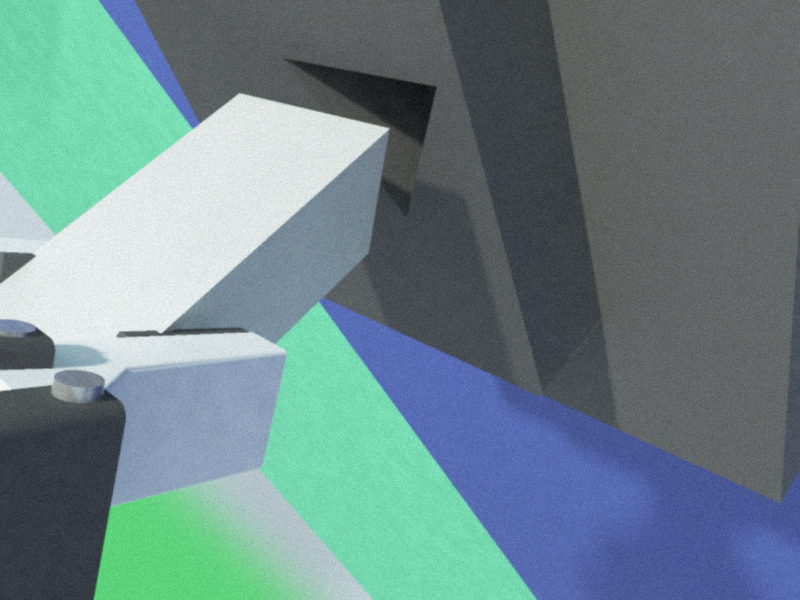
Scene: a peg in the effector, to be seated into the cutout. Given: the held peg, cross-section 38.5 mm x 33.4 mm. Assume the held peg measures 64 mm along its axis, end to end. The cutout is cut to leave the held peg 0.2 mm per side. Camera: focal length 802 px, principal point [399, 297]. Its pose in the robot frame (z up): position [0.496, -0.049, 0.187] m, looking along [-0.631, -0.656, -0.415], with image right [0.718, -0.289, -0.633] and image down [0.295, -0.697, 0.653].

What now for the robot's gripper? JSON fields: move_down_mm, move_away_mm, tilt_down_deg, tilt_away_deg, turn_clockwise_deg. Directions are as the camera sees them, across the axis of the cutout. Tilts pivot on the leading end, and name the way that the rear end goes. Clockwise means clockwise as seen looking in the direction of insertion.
{"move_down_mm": 0.0, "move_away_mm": -0.1, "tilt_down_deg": 0, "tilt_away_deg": 0, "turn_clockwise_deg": 0}
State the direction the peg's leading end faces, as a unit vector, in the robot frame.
[-0.01, 0.00, -1.00]
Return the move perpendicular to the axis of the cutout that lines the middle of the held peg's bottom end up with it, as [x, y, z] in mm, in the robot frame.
[0.1, 0.1, 0.0]
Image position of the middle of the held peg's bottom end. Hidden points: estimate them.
[334, 158]
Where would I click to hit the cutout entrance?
[372, 124]
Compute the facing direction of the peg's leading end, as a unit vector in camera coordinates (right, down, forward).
[0.63, -0.66, 0.42]
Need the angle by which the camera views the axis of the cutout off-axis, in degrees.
58°
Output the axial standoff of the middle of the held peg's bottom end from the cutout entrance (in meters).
0.011 m
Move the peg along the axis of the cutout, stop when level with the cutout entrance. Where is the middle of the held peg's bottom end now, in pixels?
[372, 125]
